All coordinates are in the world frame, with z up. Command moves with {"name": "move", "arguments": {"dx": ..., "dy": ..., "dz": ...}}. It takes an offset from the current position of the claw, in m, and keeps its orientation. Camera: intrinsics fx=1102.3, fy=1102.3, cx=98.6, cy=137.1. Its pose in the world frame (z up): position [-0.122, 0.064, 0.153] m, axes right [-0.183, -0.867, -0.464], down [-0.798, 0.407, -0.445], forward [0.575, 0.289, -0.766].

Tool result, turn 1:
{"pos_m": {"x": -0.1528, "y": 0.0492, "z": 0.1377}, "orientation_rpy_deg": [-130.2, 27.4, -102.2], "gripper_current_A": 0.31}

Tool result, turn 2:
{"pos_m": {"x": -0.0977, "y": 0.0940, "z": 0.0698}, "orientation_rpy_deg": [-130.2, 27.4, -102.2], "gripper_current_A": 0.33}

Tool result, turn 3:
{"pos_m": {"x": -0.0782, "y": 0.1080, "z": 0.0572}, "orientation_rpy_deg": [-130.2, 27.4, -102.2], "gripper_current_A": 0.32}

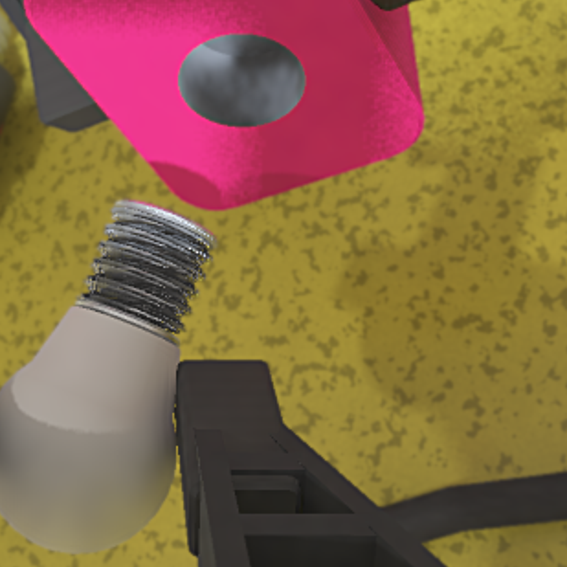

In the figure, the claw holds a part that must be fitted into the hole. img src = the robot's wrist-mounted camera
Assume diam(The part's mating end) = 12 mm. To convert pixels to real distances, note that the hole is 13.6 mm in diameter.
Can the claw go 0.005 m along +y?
{"name": "move", "arguments": {"dx": 0.0000, "dy": 0.0050, "dz": 0.0000}}

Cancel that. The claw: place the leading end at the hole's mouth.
{"name": "move", "arguments": {"dx": 0.0119, "dy": -0.0121, "dz": 0.0005}}

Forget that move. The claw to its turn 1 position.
{"name": "move", "arguments": {"dx": -0.0746, "dy": -0.0588, "dz": 0.0805}}
